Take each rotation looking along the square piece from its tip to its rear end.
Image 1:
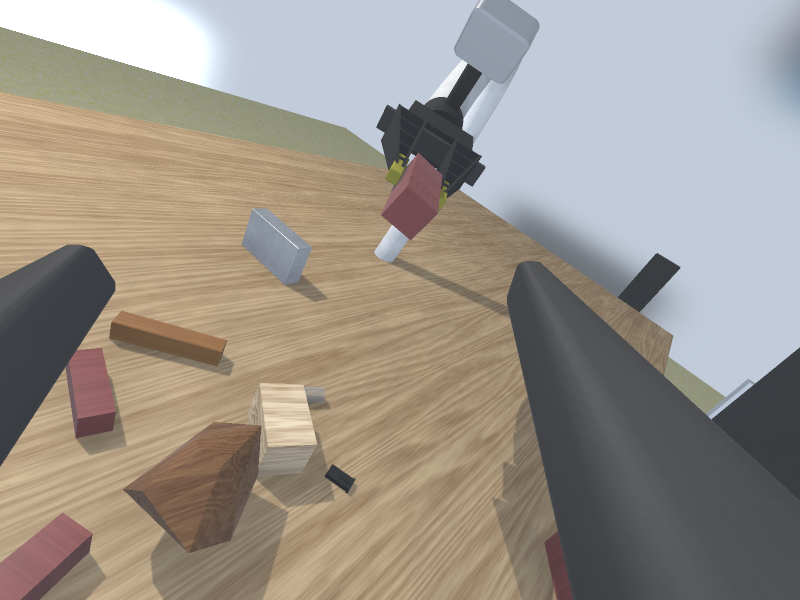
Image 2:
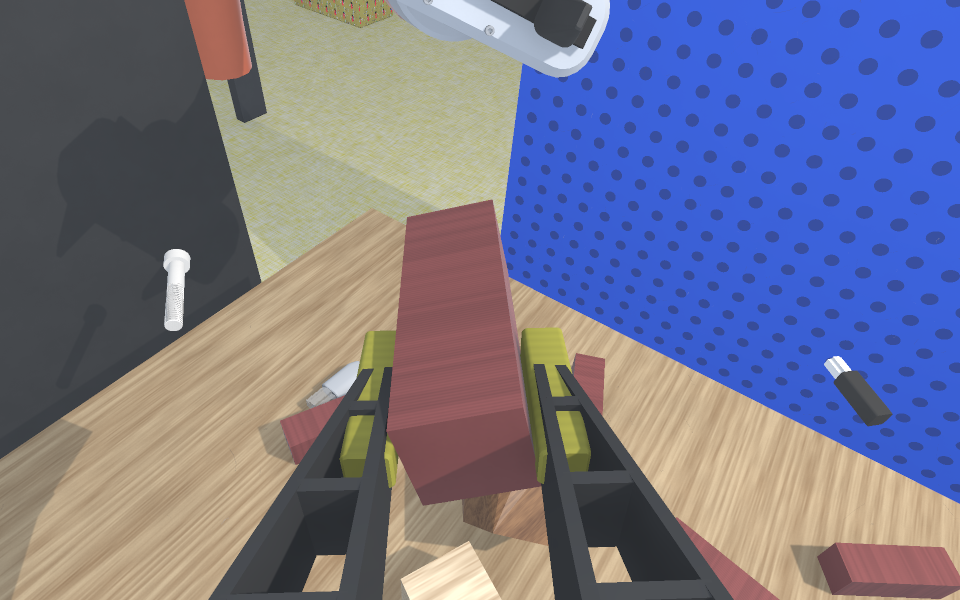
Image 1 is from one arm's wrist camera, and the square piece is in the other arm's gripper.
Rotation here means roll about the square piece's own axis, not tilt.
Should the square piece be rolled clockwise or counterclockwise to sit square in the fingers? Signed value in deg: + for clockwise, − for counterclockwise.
-12
